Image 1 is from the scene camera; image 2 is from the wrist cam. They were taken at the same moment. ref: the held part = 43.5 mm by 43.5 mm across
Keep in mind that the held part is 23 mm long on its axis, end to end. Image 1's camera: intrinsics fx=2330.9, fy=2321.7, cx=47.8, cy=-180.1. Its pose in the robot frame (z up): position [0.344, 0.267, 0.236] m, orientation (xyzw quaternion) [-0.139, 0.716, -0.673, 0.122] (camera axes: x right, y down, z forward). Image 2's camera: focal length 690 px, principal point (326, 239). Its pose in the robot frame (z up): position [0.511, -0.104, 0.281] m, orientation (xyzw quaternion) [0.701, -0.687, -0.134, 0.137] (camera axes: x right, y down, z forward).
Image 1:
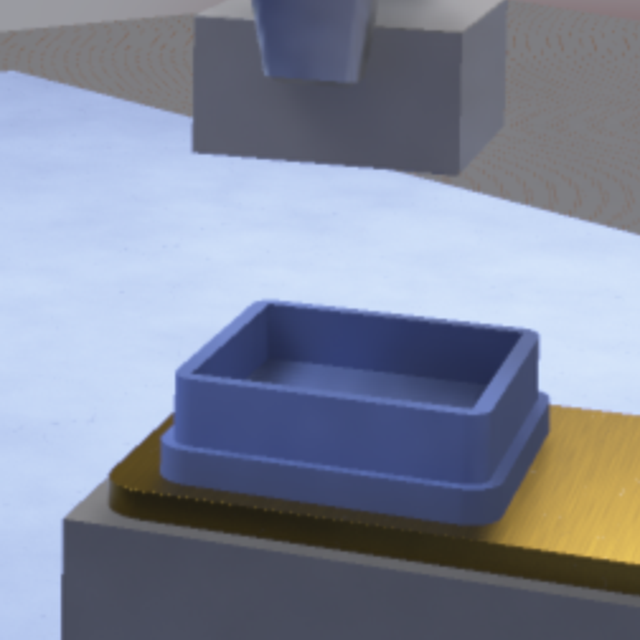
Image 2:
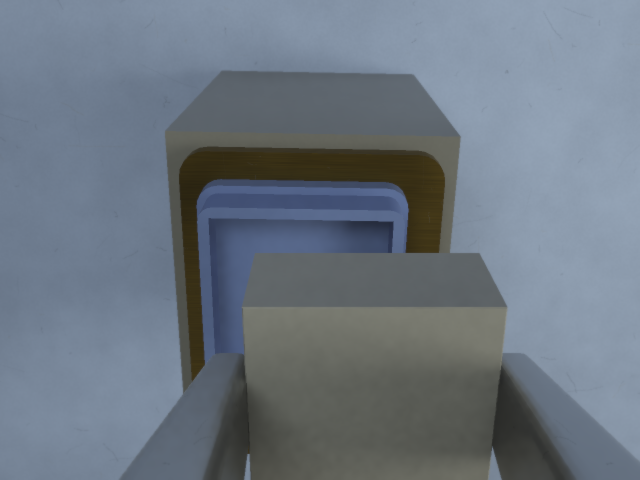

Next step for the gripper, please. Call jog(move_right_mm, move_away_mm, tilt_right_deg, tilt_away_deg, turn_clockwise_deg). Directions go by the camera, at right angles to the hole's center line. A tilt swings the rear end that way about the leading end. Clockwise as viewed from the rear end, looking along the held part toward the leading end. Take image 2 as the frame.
jog(-14.4, 5.4, 0, 0, 1)

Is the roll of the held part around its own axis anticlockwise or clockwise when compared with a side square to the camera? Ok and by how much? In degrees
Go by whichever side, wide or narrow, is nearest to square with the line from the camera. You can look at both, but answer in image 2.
clockwise, 6 degrees
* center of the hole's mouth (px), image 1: (363, 352)
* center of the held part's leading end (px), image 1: (353, 139)
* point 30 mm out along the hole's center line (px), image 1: (366, 170)
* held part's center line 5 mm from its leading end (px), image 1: (353, 110)
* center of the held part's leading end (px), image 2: (364, 349)
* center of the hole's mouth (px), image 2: (300, 302)
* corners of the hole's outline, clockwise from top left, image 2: (208, 218), (393, 221), (384, 378), (216, 376)
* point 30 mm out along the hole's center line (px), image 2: (295, 367)
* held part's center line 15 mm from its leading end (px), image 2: (369, 392)
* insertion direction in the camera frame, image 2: [0.00, -0.38, 0.93]
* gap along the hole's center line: 32.0 mm
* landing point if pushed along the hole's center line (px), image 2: (358, 282)
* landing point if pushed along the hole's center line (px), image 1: (349, 325)

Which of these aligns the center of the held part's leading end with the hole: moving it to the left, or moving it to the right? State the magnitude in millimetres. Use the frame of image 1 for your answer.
right, 2.3 mm

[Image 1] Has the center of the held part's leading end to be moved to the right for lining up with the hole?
yes

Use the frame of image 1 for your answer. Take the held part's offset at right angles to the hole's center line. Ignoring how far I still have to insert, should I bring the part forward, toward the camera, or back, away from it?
I should bring it forward.
